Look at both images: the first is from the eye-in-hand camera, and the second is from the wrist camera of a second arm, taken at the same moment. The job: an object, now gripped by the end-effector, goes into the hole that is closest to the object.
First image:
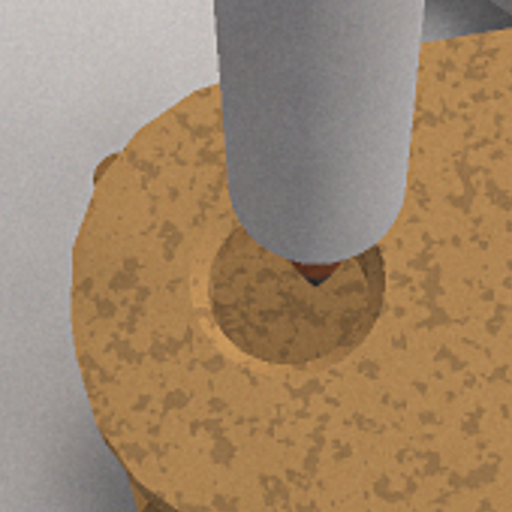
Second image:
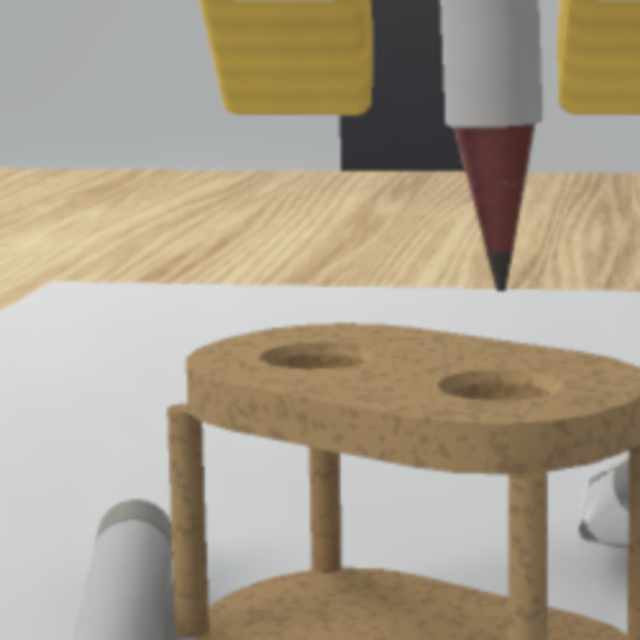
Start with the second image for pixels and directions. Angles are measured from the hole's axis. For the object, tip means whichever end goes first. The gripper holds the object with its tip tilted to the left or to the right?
The tip is tilted to the right.
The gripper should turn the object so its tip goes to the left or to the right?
So the tip goes to the left.
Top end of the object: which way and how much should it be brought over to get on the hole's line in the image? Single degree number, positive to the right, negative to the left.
2°
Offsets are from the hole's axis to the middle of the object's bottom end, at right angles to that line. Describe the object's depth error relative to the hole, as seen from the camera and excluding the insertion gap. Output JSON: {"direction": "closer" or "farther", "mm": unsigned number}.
{"direction": "farther", "mm": 4}
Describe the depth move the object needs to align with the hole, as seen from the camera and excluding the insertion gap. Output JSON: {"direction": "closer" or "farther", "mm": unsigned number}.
{"direction": "closer", "mm": 4}
